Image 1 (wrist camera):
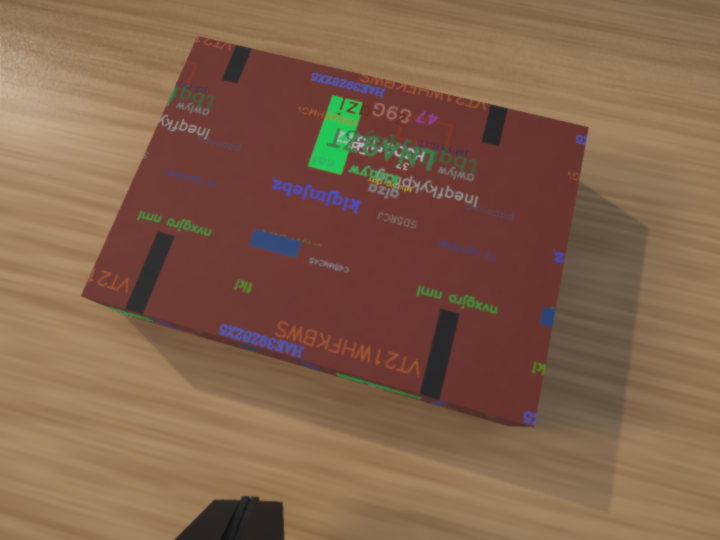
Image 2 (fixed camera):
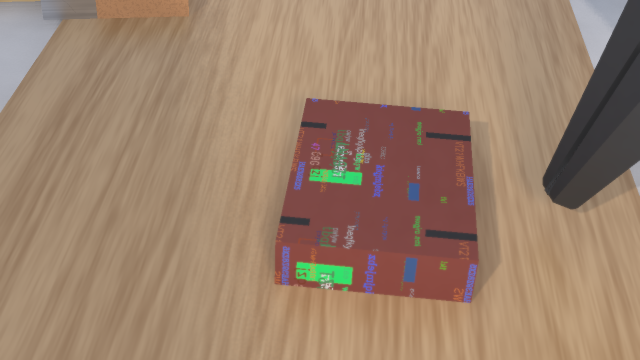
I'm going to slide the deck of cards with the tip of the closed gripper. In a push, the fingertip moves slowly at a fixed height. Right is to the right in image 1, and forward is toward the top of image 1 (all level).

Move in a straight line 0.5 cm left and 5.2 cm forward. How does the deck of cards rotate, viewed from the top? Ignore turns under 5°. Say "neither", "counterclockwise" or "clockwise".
clockwise
